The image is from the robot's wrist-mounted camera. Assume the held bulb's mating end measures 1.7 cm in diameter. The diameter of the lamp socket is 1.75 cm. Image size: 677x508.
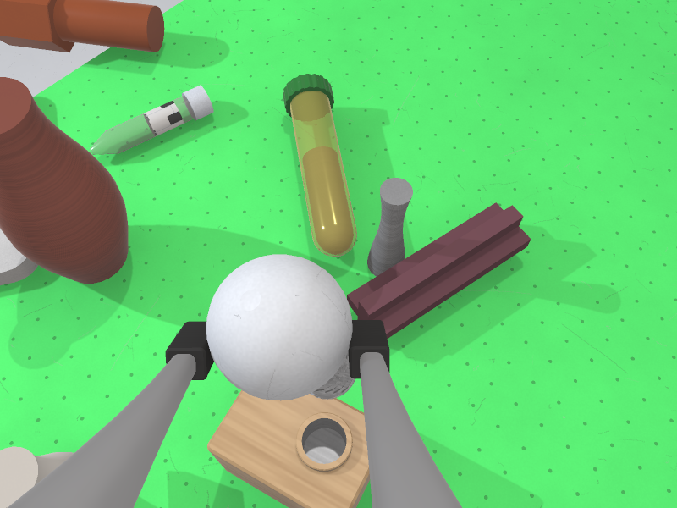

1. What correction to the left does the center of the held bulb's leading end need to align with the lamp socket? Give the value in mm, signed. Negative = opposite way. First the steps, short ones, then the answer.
Bottom at [330, 370], lamp socket at [324, 440]
Gap along the axis ≈ 81.0 mm
Pushed straight in, it lands at [332, 435]
Its miss has a component of 7.8 px to the right
Scale that way ≈ 2.56 px/mm
Offset = 7.8 / 2.56 = 3.0 mm
=> 3.0
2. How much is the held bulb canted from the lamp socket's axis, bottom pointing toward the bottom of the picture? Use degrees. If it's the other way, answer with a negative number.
-2
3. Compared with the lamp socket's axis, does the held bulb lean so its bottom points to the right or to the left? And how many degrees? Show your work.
Bottom at [330, 370]
50 mm back along its center line: [256, 305]
If it were straight, that would be at [327, 293]
The difference has a component of 71.2 px to the left
At about 4.8 px/mm, that's 71.2 / 4.8 = 14.8 mm
Its upper end leans asin(14.8 / 50) = 17° that way, so its bottom points to the right
=> 17° right
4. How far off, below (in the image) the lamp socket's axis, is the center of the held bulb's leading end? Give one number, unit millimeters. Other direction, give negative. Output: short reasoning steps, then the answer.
Bottom at [330, 370], lamp socket at [324, 440]
Gap along the axis ≈ 81.0 mm
Pushed straight in, it lands at [332, 435]
Its miss has a component of 4.6 px toward the top of the picture
Scale that way ≈ 2.61 px/mm
Offset = 4.6 / 2.61 = 1.8 mm
=> -1.8
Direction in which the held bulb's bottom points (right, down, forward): [0.29, 0.43, 0.85]
